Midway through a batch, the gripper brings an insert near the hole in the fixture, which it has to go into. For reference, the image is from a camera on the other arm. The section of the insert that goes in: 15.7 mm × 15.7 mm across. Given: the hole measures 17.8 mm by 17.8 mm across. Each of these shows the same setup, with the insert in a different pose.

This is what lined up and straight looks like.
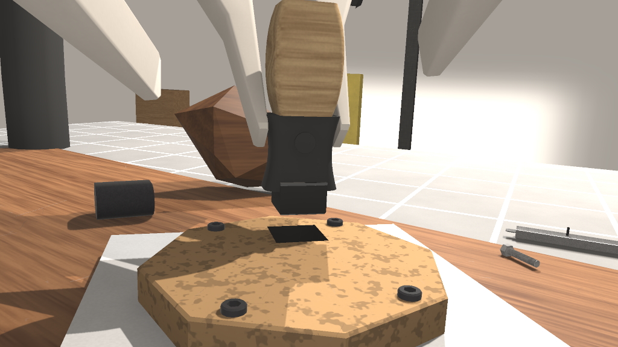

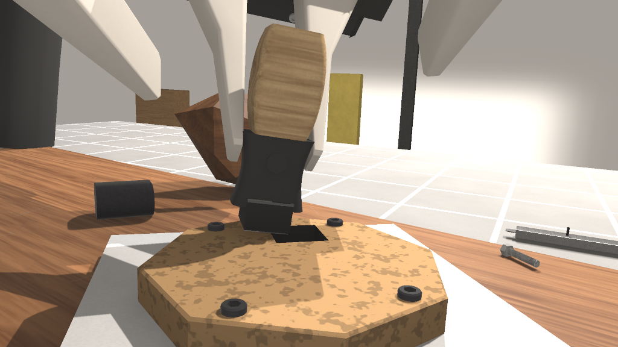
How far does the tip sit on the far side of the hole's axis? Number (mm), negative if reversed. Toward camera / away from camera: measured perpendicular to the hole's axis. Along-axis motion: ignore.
2.3

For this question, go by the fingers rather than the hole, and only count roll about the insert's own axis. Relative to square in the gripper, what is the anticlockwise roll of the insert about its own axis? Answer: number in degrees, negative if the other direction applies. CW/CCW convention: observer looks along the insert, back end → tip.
0

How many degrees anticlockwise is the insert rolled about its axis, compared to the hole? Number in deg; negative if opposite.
0
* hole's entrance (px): [296, 233]
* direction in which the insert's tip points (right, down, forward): [-0.17, 0.97, 0.15]
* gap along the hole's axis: 1.6 mm

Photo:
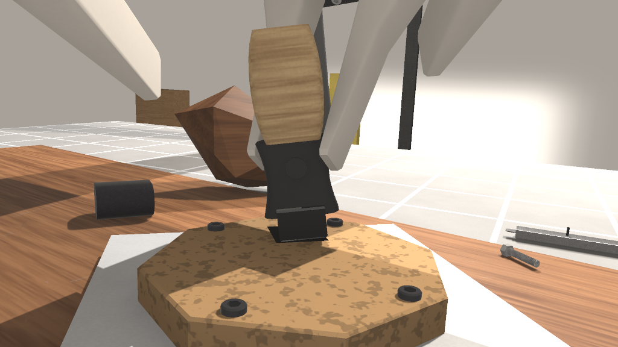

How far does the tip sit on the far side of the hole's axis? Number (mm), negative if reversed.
-2.4

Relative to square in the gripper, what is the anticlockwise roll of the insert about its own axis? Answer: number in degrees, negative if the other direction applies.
27

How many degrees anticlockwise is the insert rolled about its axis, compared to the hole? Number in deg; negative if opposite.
-15
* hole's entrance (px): [296, 233]
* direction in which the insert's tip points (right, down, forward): [0.10, 0.97, 0.21]
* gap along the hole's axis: 1.4 mm

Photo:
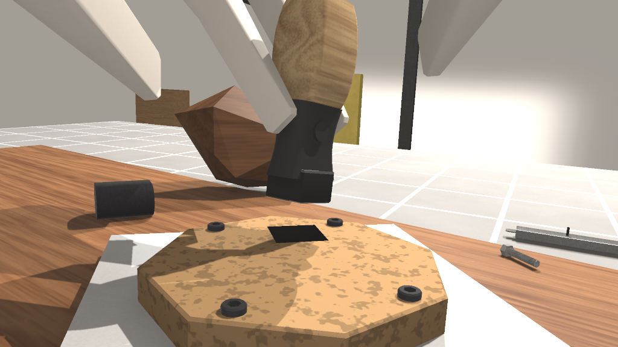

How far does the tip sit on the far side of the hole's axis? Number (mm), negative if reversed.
-1.9

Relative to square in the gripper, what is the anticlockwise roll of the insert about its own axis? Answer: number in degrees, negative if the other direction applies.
2

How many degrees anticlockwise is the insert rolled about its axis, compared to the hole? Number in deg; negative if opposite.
35
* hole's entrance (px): [296, 233]
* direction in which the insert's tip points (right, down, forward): [-0.12, 0.99, 0.04]
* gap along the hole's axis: 12.5 mm

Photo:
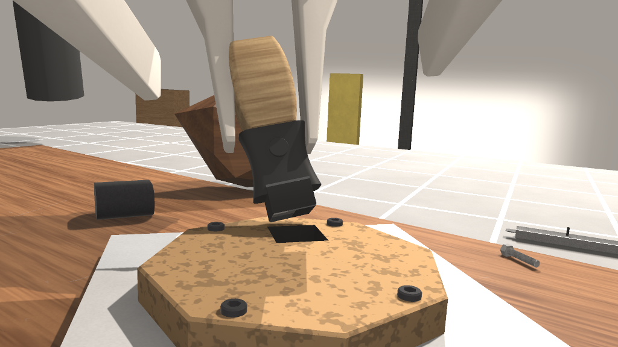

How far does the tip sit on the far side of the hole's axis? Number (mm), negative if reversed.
5.9

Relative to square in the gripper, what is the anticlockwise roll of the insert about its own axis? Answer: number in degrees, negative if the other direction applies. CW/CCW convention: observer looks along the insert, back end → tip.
-3

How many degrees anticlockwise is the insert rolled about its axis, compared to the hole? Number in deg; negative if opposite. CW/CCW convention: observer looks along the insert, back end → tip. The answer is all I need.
-3
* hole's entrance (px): [296, 233]
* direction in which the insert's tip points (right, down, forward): [0.25, 0.94, -0.23]
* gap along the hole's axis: 5.1 mm

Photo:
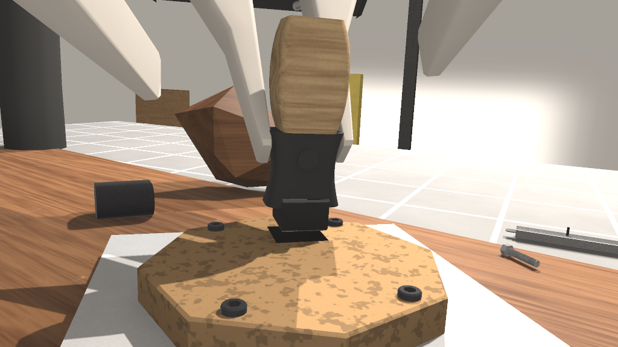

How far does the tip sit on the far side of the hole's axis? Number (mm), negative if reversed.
-1.6

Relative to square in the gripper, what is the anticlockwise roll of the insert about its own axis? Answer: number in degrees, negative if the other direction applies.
0

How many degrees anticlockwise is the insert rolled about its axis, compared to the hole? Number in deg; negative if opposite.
0
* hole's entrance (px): [296, 233]
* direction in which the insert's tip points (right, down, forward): [-0.06, 0.97, 0.22]
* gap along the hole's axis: 4.0 mm

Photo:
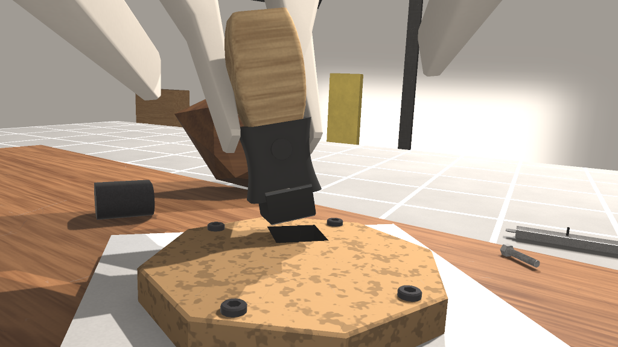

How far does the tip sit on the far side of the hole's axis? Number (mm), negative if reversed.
-0.8

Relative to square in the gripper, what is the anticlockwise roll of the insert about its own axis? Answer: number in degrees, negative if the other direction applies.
-5

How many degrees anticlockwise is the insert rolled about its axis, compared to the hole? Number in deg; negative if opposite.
4
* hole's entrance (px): [296, 233]
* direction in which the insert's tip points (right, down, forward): [0.15, 0.98, 0.16]
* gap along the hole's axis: 6.4 mm

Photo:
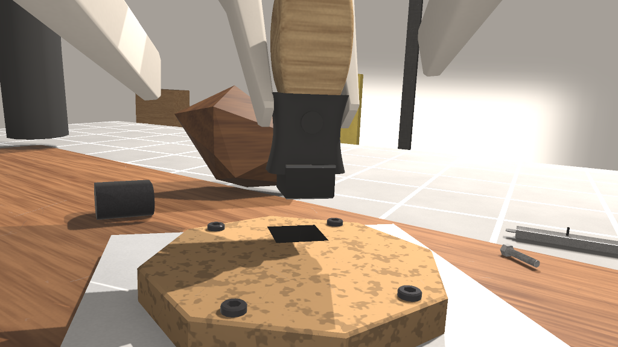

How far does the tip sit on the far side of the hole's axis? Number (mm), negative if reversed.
-6.9

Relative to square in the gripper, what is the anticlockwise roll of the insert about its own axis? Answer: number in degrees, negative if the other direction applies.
-1

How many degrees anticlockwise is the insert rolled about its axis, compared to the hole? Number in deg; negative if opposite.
-1
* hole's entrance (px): [296, 233]
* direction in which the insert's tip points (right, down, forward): [-0.04, 0.98, 0.18]
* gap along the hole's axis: 16.0 mm
